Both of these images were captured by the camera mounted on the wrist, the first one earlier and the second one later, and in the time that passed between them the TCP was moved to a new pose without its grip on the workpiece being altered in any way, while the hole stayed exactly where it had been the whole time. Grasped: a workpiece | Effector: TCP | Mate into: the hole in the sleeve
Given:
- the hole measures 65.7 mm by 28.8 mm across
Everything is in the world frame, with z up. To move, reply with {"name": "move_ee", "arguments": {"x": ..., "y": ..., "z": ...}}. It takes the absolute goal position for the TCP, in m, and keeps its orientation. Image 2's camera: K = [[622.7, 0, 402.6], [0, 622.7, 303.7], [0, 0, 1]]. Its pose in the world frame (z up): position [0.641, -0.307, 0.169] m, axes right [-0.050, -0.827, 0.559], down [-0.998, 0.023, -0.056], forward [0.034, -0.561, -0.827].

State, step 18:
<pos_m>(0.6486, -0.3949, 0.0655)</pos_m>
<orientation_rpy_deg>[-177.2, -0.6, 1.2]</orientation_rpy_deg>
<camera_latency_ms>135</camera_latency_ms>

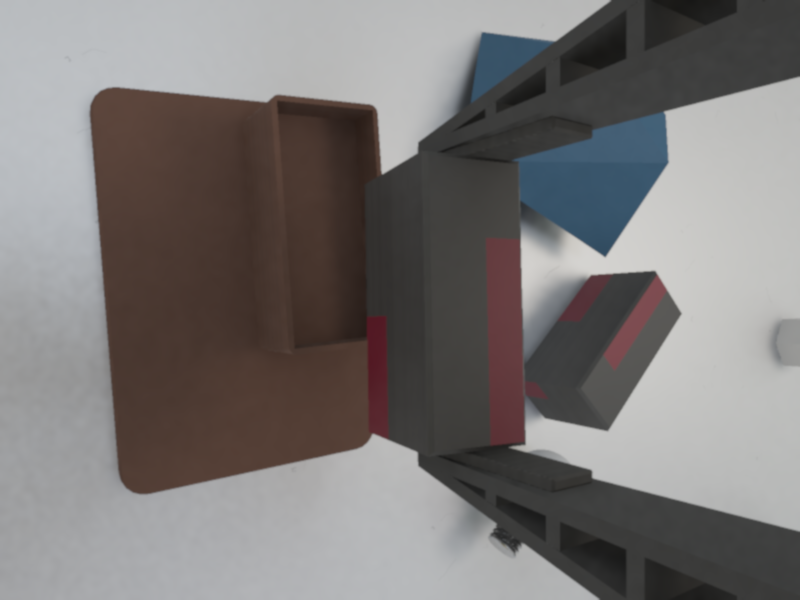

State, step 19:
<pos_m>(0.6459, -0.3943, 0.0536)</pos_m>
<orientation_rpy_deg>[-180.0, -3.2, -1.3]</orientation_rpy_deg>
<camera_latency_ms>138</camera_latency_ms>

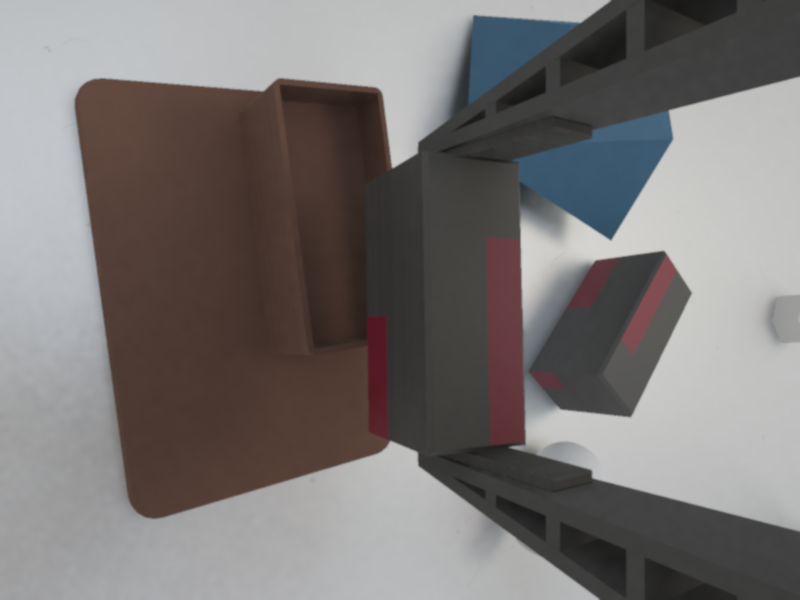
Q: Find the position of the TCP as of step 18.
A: (0.6486, -0.3949, 0.0655)
